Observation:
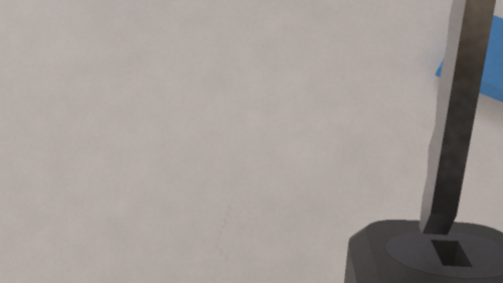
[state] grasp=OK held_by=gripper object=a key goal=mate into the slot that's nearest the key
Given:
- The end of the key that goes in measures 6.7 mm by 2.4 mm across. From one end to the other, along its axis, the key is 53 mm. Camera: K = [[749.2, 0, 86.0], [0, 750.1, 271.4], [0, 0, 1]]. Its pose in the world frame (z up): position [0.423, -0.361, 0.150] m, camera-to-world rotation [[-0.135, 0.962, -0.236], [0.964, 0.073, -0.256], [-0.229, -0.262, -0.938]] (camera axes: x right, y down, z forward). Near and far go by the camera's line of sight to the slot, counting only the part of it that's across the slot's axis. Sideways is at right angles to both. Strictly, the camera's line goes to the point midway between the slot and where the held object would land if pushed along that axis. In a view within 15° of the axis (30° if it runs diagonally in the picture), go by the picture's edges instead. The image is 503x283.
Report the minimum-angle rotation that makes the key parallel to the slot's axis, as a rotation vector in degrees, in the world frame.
[0, 0, 0]
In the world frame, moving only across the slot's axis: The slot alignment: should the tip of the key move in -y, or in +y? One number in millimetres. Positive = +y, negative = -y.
2.1
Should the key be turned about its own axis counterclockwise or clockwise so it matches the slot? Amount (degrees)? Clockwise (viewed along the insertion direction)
counterclockwise, 1°
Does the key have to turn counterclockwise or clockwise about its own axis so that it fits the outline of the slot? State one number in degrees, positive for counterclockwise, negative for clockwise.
1
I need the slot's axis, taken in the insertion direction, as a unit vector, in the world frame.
[0.77, 0.00, -0.63]
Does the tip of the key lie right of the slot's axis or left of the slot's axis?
left
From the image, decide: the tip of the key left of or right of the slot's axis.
left
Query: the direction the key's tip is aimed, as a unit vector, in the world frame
[0.77, -0.01, -0.63]
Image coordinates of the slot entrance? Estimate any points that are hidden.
(450, 253)
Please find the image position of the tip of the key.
(433, 230)
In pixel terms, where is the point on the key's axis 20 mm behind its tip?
(467, 28)
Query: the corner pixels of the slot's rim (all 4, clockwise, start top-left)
(430, 240), (458, 241), (472, 267), (442, 266)
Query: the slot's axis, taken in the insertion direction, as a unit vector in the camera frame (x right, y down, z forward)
[0.04, 0.91, 0.41]
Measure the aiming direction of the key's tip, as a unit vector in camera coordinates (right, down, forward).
[0.03, 0.91, 0.41]
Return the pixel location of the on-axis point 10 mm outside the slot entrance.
(466, 160)
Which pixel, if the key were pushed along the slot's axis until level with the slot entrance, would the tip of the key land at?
(429, 253)
